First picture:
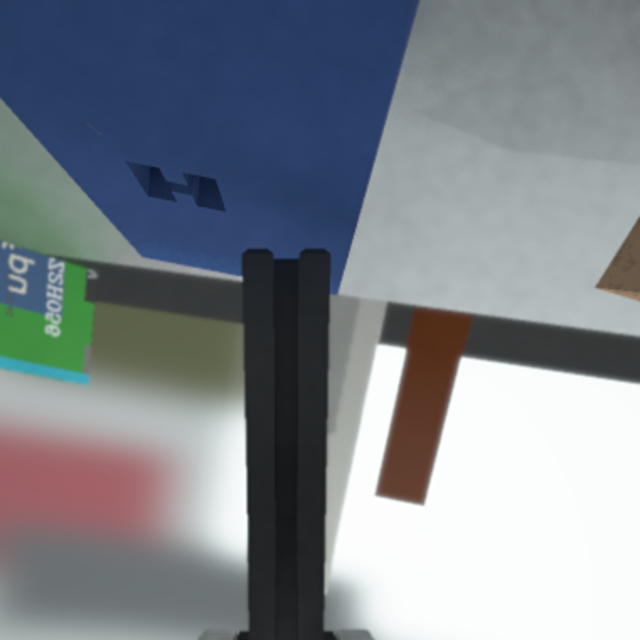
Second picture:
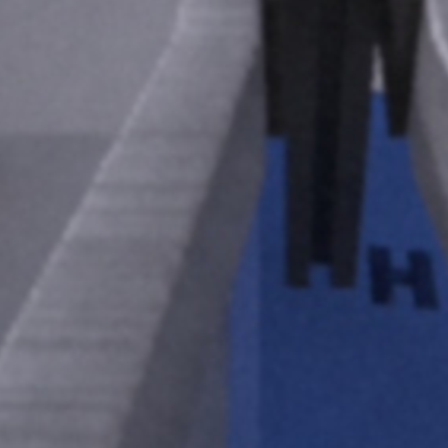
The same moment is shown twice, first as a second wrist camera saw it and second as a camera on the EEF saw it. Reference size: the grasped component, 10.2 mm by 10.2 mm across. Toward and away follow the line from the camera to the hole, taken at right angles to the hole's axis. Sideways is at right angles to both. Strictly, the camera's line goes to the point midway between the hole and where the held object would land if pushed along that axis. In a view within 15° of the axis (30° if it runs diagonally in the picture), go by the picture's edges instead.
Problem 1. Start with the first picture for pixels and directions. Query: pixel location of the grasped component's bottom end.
[286, 260]
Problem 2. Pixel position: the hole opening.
[179, 188]
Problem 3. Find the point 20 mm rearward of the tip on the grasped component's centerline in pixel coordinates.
[286, 431]
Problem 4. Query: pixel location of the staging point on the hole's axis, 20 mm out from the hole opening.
[160, 360]
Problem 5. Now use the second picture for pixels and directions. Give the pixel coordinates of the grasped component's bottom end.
[318, 258]
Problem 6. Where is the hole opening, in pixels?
[401, 276]
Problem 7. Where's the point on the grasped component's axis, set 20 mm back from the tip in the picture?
[322, 172]
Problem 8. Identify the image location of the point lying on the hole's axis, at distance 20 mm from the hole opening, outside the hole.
[438, 195]
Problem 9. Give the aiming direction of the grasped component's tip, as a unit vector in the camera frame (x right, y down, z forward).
[0.02, 0.76, 0.65]
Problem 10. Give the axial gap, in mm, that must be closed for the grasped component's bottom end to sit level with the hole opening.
6.1 mm
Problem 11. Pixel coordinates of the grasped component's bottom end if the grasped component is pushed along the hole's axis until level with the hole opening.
[310, 282]
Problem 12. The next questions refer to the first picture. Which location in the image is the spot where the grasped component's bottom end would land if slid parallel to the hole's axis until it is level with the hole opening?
[295, 203]
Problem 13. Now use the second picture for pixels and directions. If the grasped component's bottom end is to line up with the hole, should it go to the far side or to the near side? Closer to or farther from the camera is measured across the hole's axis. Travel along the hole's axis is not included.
Far side
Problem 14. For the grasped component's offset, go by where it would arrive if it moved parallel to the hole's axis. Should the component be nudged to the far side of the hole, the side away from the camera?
Yes
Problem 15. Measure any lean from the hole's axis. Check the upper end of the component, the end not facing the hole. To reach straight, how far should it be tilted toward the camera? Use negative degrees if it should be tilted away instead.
-5°
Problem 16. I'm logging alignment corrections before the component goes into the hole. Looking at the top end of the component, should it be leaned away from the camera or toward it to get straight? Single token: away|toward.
away
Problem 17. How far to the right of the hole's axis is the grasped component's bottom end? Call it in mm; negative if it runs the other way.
-12.4
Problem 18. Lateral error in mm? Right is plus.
-12.4 mm
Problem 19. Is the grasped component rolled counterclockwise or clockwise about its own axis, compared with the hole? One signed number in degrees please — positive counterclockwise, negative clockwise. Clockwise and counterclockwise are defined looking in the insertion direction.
-1
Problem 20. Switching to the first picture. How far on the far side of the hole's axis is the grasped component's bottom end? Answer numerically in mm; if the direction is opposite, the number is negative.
-4.8
